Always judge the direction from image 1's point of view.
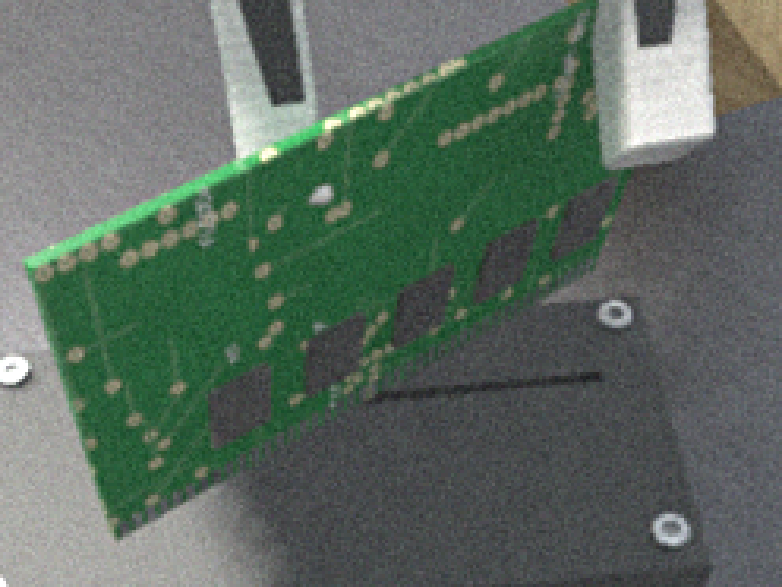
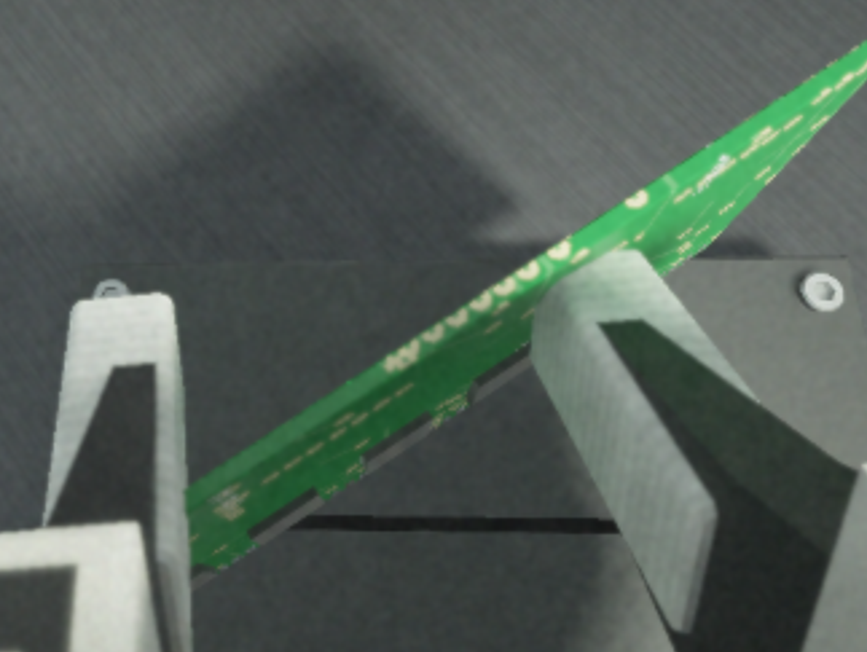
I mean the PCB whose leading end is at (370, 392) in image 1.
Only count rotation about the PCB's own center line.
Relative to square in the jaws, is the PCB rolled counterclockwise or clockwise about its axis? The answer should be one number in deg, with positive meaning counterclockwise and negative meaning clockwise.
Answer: 26
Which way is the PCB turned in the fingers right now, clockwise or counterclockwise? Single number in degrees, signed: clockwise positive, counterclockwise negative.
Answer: -26
